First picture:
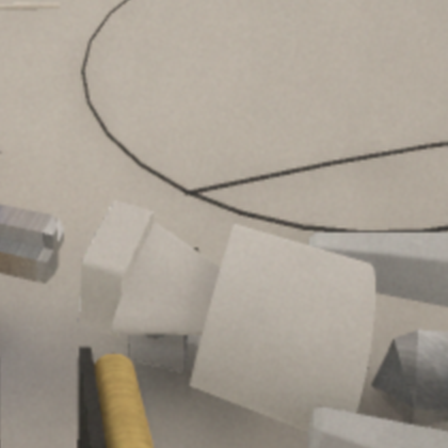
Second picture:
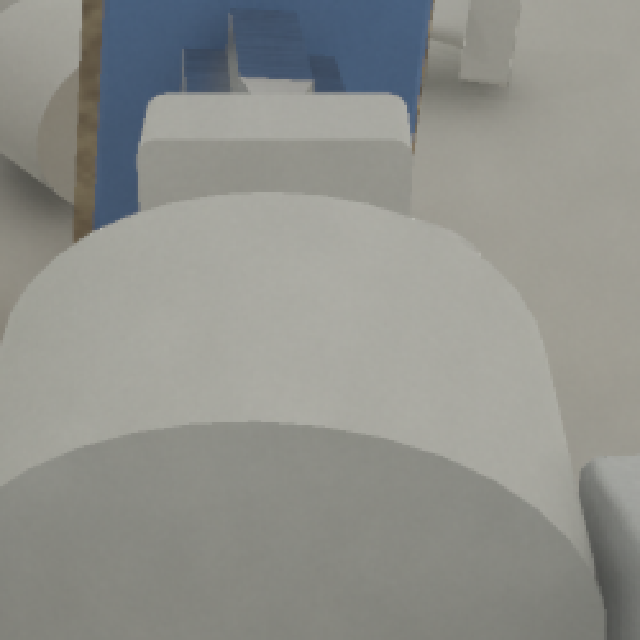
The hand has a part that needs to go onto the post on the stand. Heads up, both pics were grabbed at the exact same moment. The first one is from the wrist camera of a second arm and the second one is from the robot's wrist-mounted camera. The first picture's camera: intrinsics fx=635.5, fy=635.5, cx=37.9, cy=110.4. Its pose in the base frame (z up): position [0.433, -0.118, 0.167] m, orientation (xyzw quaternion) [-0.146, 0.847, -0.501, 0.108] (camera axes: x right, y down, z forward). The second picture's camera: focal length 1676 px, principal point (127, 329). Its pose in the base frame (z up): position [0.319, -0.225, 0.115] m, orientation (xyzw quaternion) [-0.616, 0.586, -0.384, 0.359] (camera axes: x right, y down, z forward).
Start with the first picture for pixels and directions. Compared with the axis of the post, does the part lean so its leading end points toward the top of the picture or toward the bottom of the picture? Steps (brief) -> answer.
Leading end at (96, 260)
50 mm back along its center line: (299, 329)
If it were straight, that would be at (303, 307)
The difference has a component of 23.1 px toward the bottom of the picture
At about 4.44 px/mm, that's 23.1 / 4.44 = 5.2 mm
Its back end leans asin(5.2 / 50) = 6° that way, so its leading end points toward the top of the picture
Answer: up

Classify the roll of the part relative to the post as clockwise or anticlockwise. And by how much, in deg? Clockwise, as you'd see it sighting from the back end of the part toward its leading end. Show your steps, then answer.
Across its leading end, its midline runs from (79, 294) to (112, 230)
Matched to the post, that would run from (79, 291) to (111, 232)
So it's rolled about 5° anticlockwise
Answer: 5° anticlockwise
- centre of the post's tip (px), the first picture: (55, 251)
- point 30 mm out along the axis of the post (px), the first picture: (169, 276)
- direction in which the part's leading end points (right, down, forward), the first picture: [-0.91, -0.24, 0.35]
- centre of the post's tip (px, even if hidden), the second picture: (270, 167)
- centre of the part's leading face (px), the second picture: (275, 209)
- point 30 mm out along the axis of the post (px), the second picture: (290, 293)
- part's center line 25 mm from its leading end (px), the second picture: (270, 343)
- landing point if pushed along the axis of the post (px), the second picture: (269, 167)
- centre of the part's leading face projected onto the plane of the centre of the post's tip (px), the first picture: (55, 251)

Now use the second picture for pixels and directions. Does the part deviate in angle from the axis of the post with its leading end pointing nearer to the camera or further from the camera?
nearer

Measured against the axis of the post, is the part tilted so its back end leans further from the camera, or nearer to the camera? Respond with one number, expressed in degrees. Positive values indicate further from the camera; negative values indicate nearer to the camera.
3
